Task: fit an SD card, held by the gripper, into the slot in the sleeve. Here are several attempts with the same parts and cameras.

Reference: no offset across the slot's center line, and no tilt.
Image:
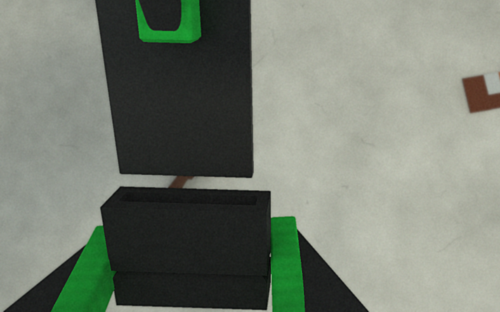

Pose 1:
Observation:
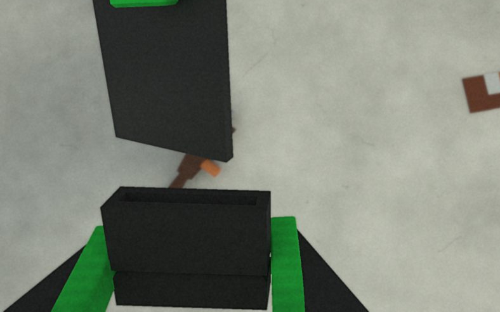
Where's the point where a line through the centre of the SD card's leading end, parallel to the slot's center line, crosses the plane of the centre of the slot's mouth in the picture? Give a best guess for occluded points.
(176, 198)
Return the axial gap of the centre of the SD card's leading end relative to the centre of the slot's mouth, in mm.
10.3

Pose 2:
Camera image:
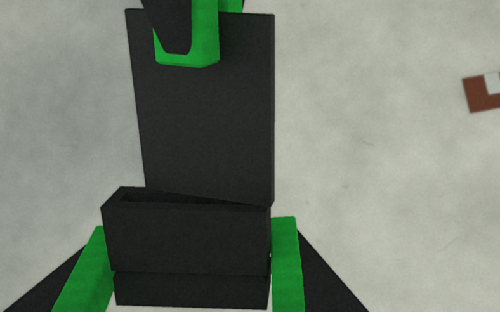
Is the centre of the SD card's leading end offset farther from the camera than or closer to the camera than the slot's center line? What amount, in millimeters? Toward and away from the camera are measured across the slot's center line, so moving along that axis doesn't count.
3.7 mm closer
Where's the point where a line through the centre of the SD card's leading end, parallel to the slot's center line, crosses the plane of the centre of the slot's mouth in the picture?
(209, 206)
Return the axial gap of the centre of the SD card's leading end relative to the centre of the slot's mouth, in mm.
2.2

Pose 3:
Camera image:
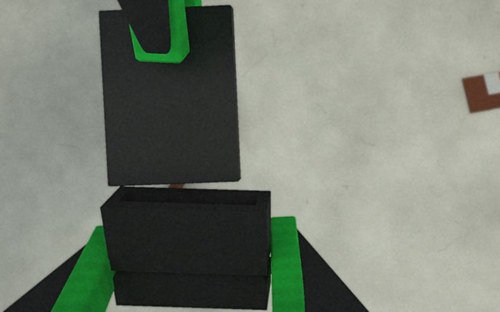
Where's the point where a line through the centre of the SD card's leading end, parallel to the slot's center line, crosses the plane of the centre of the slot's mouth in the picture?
(176, 198)
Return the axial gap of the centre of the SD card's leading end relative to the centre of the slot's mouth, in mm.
3.2

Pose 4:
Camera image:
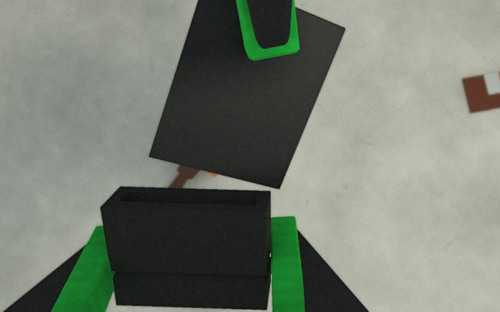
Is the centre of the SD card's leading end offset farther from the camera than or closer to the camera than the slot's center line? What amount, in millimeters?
2.1 mm closer
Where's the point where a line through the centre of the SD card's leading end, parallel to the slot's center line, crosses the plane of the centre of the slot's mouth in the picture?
(218, 201)
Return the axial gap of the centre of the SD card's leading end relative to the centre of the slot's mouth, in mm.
6.0
